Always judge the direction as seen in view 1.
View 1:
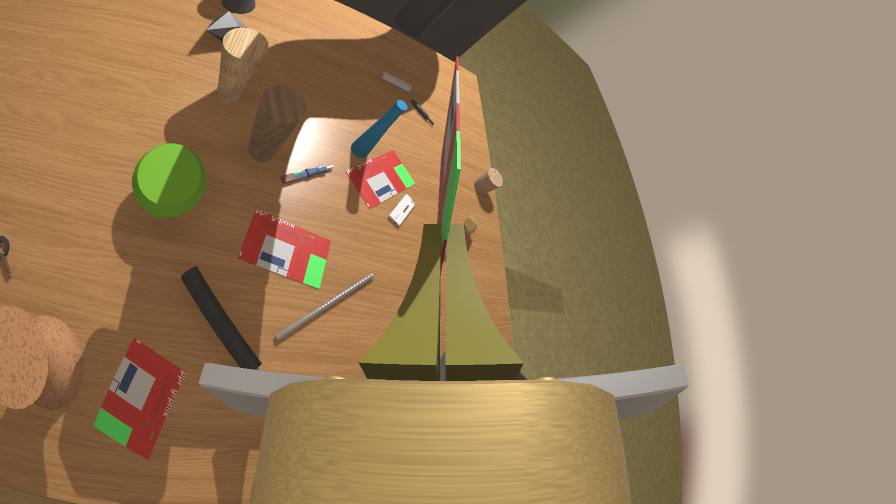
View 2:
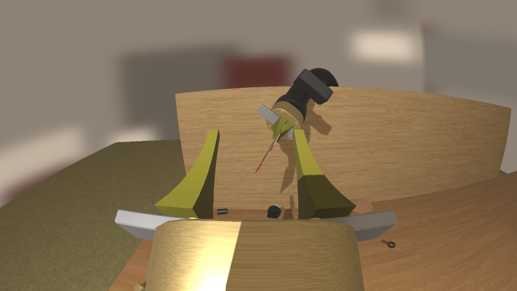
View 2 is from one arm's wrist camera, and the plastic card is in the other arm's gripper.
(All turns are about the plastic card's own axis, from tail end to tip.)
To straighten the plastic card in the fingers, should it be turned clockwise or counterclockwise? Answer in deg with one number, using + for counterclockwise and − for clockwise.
7.5
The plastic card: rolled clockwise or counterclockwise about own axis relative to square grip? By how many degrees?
clockwise, 7.5°
